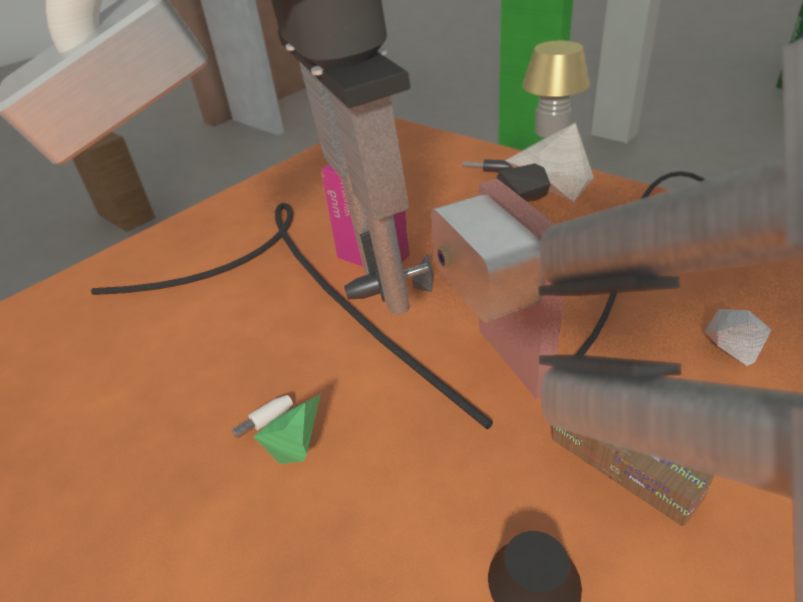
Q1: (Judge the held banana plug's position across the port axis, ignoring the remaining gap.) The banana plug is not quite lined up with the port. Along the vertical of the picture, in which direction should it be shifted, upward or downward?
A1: Upward
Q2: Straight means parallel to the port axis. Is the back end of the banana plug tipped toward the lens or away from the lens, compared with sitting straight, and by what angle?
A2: Away from the lens, 16.1°
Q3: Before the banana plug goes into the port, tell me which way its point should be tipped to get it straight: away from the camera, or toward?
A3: Away
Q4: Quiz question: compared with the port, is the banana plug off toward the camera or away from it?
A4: Toward it
